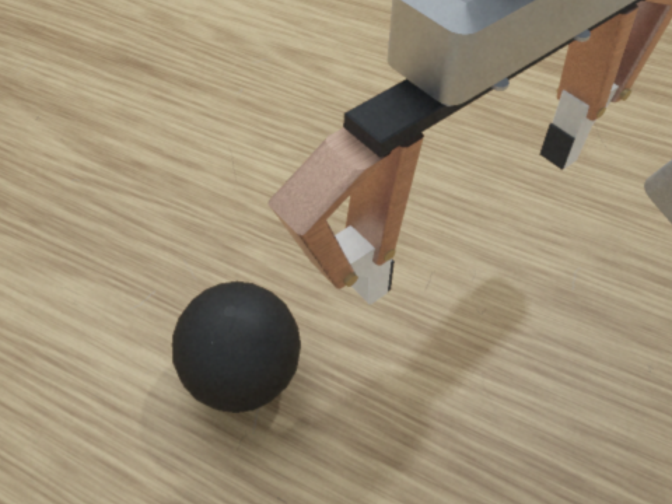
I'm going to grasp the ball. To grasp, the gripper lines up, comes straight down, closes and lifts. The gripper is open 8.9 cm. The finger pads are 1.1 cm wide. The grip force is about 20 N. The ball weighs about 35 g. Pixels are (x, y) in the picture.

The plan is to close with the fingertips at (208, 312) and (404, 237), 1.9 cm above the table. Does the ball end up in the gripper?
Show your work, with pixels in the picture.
Way in: a finger hits the ball at (205, 293).
Answer: No
